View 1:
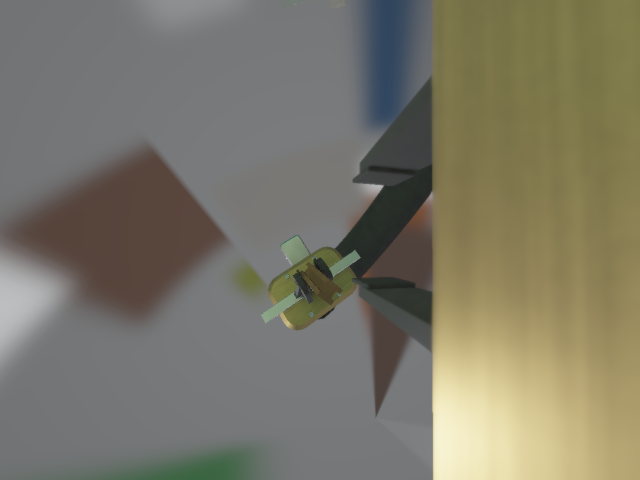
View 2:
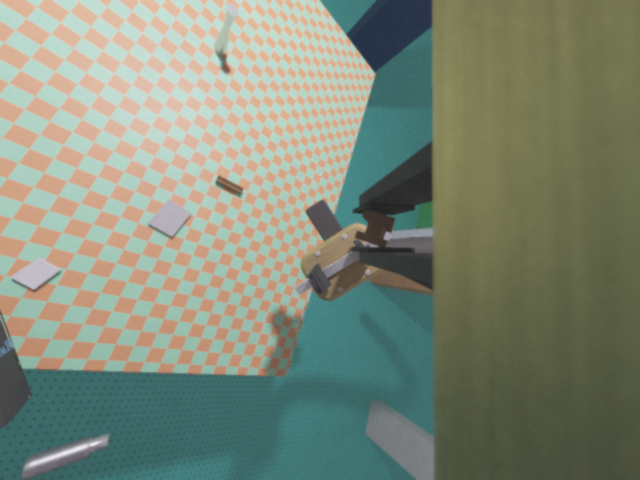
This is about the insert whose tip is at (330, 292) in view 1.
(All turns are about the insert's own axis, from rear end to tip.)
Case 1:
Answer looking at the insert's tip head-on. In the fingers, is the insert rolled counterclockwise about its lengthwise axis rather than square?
Yes
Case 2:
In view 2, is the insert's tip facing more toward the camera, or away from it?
Away
